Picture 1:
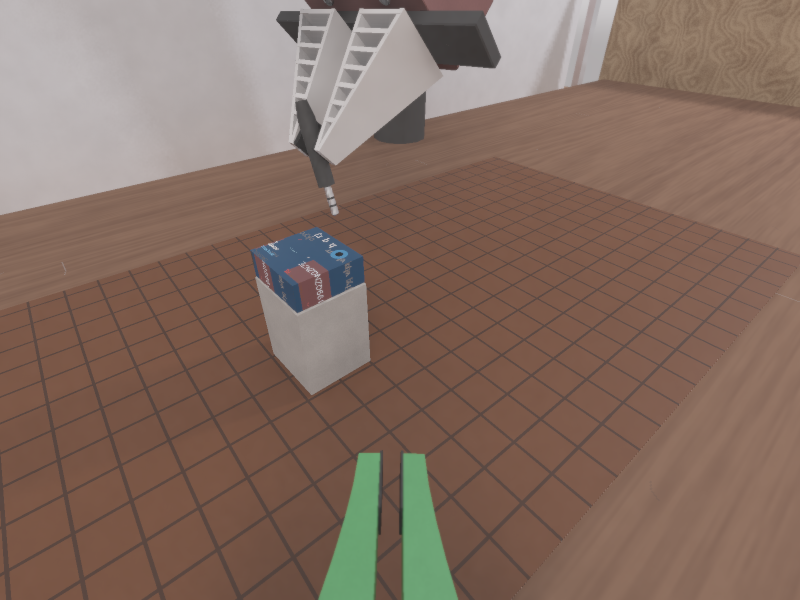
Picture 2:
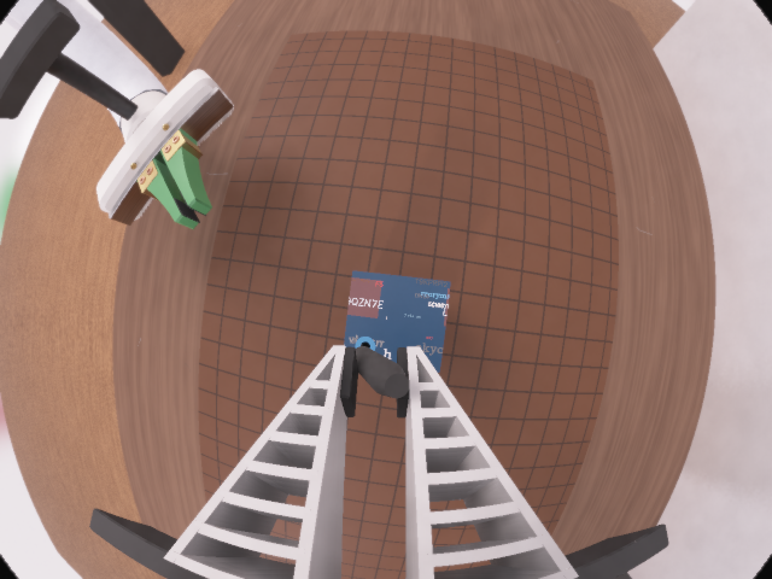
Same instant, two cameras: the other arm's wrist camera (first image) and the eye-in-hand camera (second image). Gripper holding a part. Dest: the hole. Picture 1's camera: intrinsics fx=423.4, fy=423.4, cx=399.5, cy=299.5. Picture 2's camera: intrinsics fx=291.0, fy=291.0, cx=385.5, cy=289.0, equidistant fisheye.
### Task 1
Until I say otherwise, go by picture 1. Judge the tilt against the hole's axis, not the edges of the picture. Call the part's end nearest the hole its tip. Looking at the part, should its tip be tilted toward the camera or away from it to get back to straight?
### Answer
away

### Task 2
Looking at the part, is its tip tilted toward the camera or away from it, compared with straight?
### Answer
toward

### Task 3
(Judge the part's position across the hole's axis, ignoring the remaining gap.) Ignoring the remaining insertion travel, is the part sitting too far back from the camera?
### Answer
No.

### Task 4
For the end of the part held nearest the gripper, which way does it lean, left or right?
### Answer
left
